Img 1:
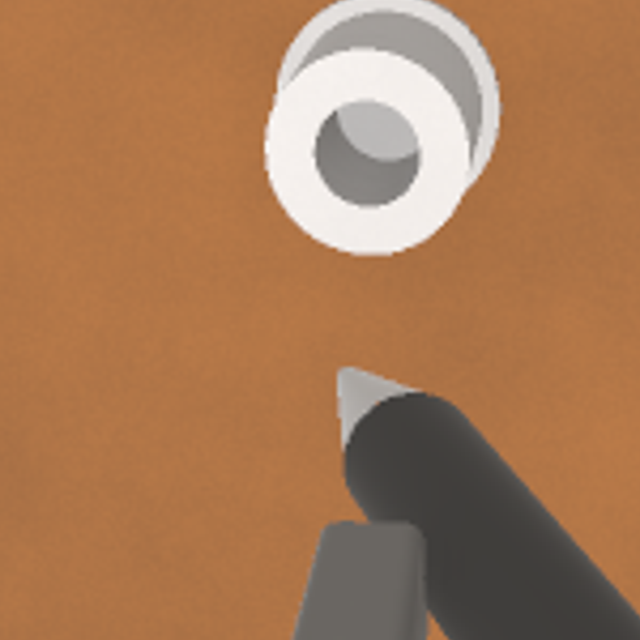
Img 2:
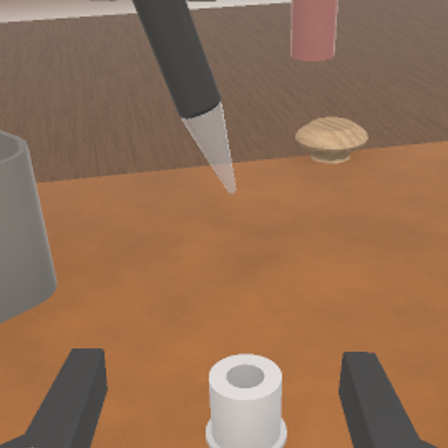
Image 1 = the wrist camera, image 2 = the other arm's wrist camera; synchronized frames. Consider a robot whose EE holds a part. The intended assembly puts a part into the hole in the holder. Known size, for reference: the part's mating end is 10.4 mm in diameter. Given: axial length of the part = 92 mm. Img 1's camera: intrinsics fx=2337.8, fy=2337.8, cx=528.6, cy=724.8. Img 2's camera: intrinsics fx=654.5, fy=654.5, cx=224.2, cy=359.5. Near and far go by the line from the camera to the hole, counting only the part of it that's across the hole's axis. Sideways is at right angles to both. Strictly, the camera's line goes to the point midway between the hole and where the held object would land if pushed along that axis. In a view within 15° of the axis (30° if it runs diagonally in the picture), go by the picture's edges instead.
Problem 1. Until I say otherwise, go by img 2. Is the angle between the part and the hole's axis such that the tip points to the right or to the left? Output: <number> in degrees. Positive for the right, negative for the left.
19

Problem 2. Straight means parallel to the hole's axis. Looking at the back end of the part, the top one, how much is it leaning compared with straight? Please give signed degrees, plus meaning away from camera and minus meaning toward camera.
+3°

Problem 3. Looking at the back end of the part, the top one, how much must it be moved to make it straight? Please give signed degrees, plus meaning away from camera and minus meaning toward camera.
-3°

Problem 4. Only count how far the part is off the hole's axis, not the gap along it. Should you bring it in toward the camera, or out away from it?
In toward the camera

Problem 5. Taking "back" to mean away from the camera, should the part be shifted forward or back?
forward

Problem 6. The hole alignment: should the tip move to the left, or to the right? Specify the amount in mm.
Right, 3 mm
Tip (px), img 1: [348, 378]
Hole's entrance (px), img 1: [367, 154]
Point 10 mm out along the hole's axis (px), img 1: [357, 176]
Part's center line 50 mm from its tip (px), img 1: [509, 587]
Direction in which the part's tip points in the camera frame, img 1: [-0.29, -0.42, 0.86]
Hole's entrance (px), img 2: [245, 376]
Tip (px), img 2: [232, 191]
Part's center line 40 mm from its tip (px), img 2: [170, 30]
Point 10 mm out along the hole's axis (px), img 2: [244, 349]
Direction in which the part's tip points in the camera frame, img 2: [0.36, 0.77, 0.53]
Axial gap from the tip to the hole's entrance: 55 mm
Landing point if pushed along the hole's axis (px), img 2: [236, 361]
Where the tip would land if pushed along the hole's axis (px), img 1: [405, 215]
